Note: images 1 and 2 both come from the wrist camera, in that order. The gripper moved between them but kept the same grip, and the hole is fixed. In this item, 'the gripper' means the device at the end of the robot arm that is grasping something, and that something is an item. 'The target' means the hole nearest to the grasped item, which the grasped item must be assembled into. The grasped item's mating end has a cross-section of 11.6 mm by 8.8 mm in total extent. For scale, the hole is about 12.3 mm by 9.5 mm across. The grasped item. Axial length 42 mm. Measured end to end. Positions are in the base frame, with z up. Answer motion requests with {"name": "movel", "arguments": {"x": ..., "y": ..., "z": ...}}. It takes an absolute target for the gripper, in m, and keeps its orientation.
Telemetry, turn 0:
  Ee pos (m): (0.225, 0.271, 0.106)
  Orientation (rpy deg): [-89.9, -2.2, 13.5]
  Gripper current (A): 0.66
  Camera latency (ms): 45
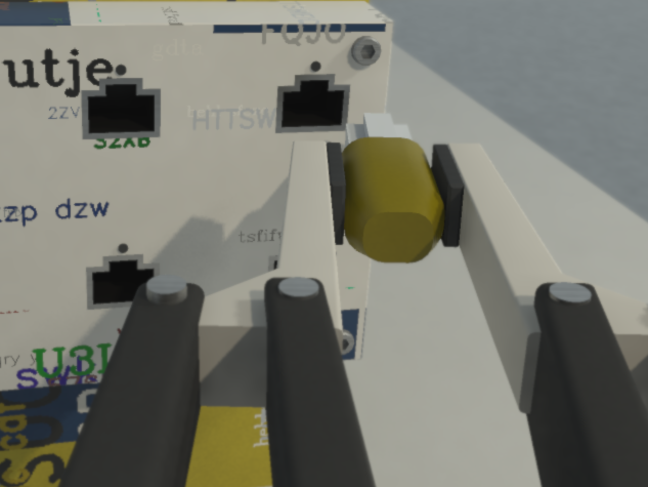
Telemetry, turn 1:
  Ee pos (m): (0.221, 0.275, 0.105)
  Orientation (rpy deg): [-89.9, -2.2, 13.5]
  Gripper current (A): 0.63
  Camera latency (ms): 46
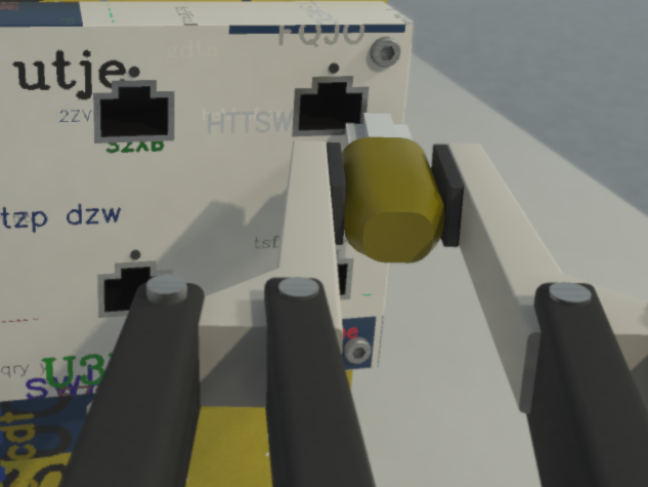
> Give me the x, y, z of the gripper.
(0.221, 0.275, 0.105)
